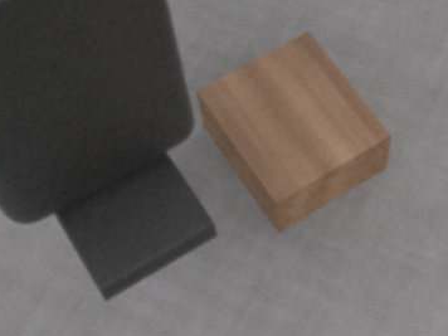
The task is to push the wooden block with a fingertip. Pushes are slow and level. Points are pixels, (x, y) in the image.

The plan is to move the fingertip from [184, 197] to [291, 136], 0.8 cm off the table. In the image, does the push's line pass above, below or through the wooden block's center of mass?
Through it

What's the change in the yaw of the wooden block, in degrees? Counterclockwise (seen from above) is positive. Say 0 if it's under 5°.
0
